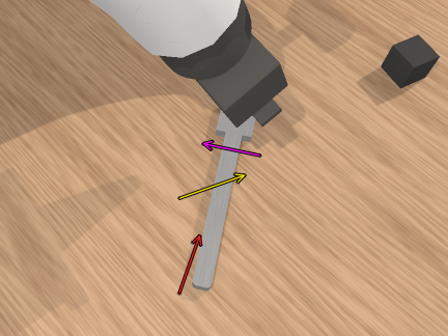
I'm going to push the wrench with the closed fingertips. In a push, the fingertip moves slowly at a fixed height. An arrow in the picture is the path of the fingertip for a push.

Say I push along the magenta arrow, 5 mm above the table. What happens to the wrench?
It slides, and turns counterclockwise by about 25° (seen from above).
